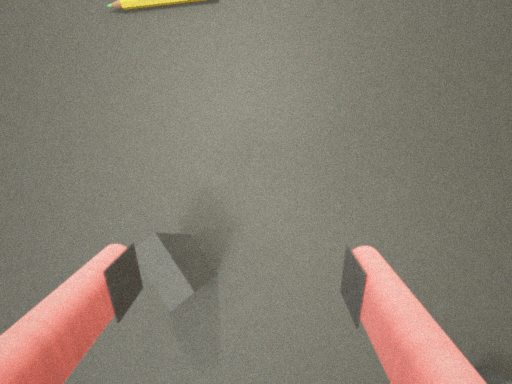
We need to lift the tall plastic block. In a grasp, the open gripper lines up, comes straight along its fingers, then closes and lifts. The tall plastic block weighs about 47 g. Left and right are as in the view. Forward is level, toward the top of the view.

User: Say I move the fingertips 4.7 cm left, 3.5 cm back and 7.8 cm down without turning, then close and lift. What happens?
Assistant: A finger catches its edge, and pushes it aside.
